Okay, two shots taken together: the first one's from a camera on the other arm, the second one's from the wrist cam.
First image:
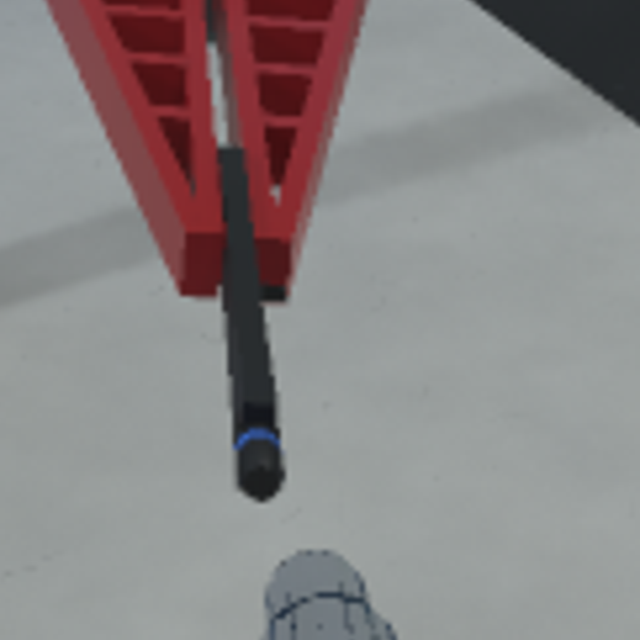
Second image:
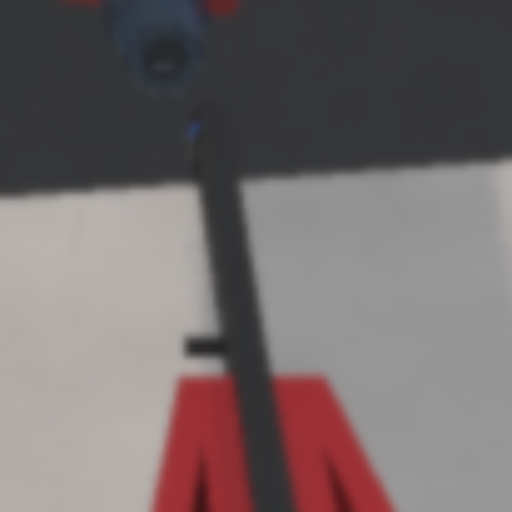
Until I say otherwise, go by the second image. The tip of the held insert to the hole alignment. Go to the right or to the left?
left
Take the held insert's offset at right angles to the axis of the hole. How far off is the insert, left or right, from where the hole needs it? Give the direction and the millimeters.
3 mm right
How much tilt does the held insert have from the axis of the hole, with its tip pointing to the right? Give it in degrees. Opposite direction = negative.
2
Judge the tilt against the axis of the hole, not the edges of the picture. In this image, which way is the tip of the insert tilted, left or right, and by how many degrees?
Right, 2 degrees
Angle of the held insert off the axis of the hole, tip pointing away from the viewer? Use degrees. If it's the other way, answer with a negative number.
1
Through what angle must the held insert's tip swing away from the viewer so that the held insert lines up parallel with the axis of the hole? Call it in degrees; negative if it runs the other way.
-1
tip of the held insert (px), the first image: (261, 484)
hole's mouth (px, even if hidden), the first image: (315, 596)
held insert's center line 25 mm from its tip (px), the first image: (243, 319)
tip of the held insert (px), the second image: (208, 116)
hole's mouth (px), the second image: (164, 58)
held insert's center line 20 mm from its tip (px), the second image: (230, 258)
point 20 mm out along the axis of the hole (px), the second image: (186, 183)
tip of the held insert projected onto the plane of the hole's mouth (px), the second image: (194, 47)
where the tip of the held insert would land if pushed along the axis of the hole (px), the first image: (277, 580)
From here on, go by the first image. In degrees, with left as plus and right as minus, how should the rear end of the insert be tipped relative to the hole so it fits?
+2°
